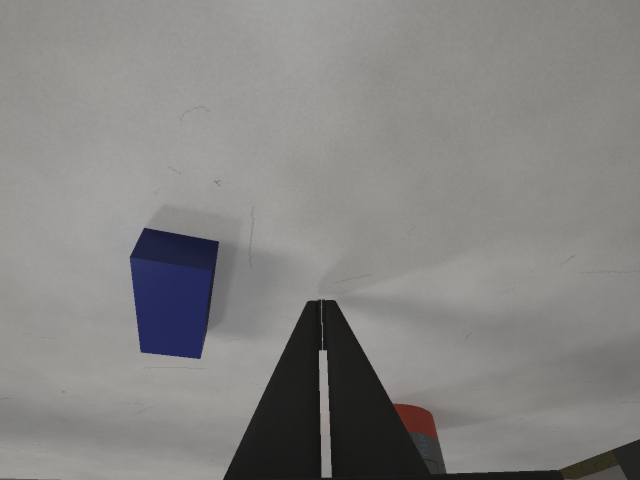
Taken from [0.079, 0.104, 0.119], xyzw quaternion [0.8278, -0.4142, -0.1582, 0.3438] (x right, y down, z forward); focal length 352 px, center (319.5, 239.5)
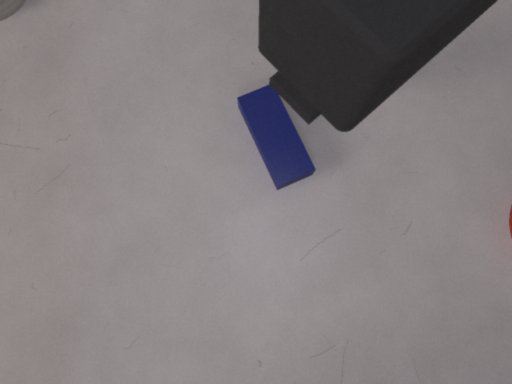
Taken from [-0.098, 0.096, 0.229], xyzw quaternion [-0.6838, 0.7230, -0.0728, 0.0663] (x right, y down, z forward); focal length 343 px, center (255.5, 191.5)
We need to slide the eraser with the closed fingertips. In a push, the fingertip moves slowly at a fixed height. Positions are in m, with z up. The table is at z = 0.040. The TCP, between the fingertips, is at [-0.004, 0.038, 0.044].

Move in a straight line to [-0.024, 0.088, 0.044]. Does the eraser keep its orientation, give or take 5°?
No.
